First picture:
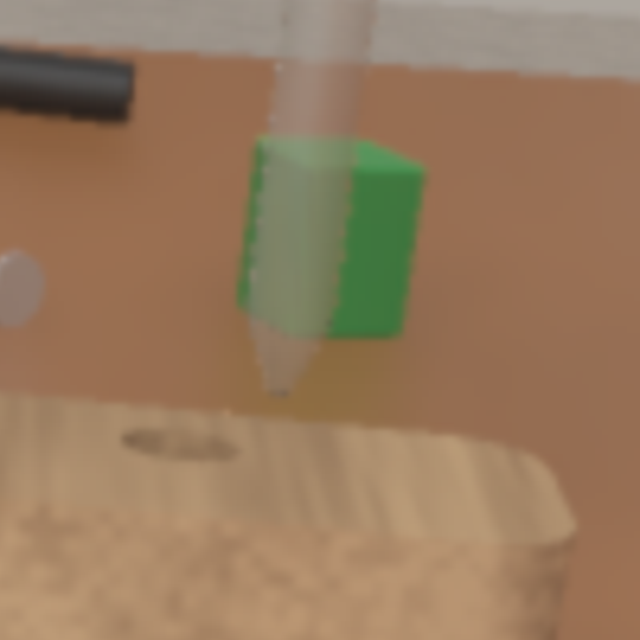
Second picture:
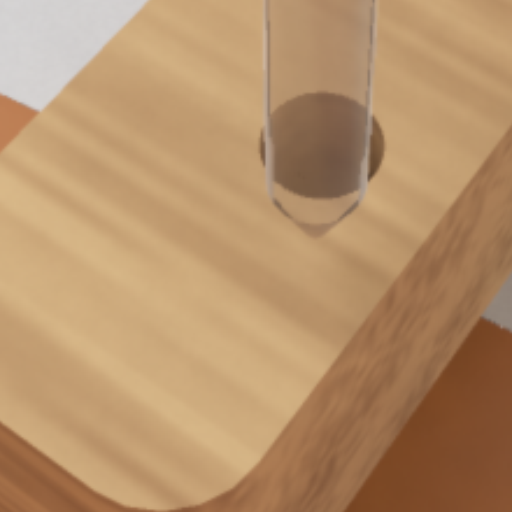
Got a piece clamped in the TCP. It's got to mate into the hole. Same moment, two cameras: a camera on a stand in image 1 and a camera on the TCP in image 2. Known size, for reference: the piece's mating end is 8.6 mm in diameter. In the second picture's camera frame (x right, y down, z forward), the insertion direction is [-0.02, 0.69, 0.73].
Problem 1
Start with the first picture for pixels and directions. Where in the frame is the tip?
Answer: (279, 392)

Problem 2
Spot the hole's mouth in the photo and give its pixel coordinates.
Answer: (179, 444)

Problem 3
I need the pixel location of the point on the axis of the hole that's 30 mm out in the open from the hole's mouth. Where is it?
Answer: (216, 134)

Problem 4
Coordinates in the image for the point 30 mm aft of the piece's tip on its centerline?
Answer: (319, 84)

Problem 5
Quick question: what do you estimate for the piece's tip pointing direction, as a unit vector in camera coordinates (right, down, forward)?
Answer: [-0.10, 0.89, 0.45]

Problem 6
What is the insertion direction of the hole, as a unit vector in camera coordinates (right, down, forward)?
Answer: [-0.10, 0.89, 0.45]

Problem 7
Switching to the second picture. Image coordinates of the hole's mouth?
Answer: (322, 144)

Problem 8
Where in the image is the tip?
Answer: (315, 227)

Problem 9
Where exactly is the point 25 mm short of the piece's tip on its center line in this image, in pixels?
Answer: (319, 58)

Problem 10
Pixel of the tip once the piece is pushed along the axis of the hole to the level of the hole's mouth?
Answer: (315, 253)

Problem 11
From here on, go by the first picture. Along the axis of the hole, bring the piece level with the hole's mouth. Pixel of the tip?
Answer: (273, 437)

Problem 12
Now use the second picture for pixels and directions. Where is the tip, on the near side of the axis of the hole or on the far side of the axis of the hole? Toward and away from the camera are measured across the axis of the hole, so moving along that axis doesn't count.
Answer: Near side

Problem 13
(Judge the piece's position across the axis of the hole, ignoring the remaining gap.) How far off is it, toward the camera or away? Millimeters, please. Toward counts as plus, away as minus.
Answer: +11 mm
